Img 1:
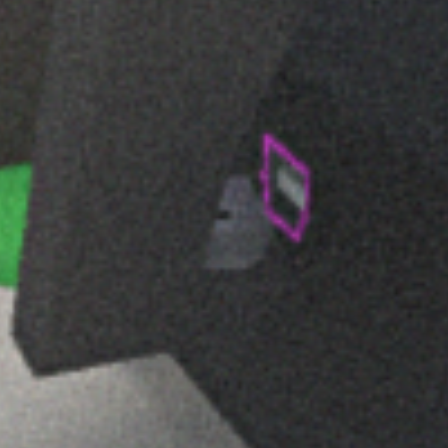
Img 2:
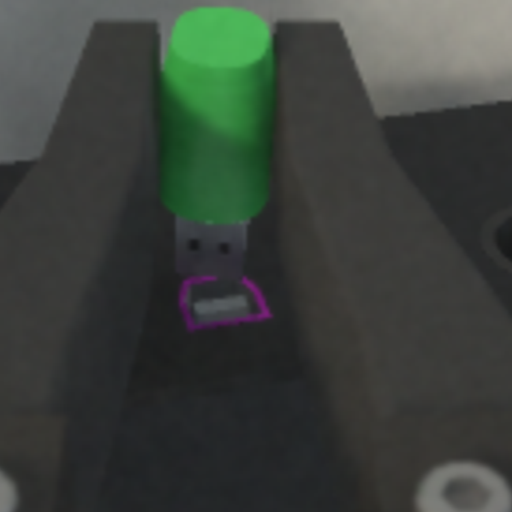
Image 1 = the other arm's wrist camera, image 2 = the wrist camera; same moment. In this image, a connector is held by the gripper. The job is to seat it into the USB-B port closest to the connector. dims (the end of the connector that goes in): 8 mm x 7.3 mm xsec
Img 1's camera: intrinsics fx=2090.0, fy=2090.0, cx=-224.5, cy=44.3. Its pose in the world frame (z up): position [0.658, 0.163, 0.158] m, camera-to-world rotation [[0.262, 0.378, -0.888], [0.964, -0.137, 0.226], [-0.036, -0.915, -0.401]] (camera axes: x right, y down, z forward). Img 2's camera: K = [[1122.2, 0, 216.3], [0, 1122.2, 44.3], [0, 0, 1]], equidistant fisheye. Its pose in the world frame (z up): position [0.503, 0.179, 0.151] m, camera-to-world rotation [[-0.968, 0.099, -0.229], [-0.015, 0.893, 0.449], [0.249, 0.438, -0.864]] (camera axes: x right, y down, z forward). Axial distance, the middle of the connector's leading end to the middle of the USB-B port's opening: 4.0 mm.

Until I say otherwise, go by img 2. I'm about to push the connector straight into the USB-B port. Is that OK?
No. Swing the connector's back end 11 degrees to the far side, pivoting on its tip. Twist it 21 degrees counterclockwise, as seen from its back end. Shift the connector 1.1 mm right and 3.5 mm to the near side. Then guide it straight in.
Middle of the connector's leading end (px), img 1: (250, 226)
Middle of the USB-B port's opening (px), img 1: (285, 190)
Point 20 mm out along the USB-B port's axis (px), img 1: (115, 218)
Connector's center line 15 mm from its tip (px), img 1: (128, 227)
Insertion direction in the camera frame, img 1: [0.96, -0.14, 0.23]
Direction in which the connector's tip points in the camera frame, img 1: [0.95, 0.02, 0.33]
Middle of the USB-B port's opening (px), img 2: (220, 299)
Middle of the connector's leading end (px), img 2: (212, 255)
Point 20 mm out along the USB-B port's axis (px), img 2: (223, 161)
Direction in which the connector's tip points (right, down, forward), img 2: [-0.03, 0.79, 0.61]
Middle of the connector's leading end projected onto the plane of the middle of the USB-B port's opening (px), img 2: (211, 281)
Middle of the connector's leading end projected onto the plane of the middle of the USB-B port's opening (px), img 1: (283, 220)
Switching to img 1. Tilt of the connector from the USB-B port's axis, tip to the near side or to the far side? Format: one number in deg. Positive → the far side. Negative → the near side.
7
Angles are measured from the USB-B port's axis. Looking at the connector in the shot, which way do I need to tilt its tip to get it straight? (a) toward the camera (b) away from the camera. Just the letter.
a
